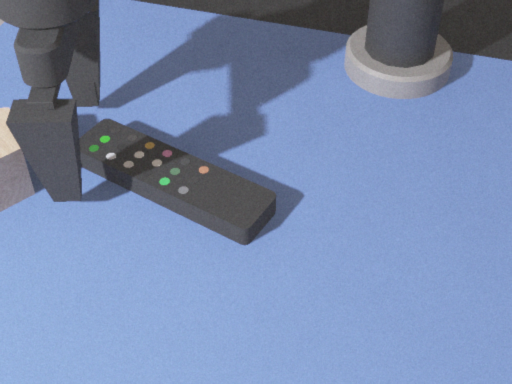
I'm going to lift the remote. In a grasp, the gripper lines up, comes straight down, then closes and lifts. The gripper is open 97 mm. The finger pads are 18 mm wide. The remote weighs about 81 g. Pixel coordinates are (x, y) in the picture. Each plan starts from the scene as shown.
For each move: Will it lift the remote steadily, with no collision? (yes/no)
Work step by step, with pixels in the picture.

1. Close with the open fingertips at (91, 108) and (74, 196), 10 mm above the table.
Way in: clear.
The fingers overlap it by 6 mm from their tips.
They meet a corner or a slope.
That's too steep for friction to hold.
Answer: no

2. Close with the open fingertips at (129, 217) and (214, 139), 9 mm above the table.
Way in: clear.
The fingers overlap it by 8 mm from their tips.
Width at the pads: 40 mm
Once gripped, the pads press on it head-on.
Weight: about 81 g
Center of mass: (171, 177), 2 mm horizontally from the middle of where it's gripped
The pads can hold that.
Answer: yes

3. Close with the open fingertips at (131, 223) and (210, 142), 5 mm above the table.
Way in: clear.
The fingers overlap it by 12 mm from their tips.
Width at the pads: 40 mm
Once gripped, the pads press on it head-on.
Weight: about 81 g
Center of mass: (171, 177), 1 mm horizontally from the middle of where it's gripped
The pads can hold that.
Answer: yes

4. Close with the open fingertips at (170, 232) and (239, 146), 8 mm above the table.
Way in: clear.
The fingers overlap it by 9 mm from their tips.
Width at the pads: 40 mm
Once gripped, the pads press on it head-on.
Weight: about 81 g
Center of mass: (171, 177), 26 mm horizontally from the middle of where it's gripped
The pads can hold that.
Answer: yes

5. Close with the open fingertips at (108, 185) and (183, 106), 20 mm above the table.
Way in: clear.
Between the pads: nothing. They close 4 mm short of it.
Answer: no
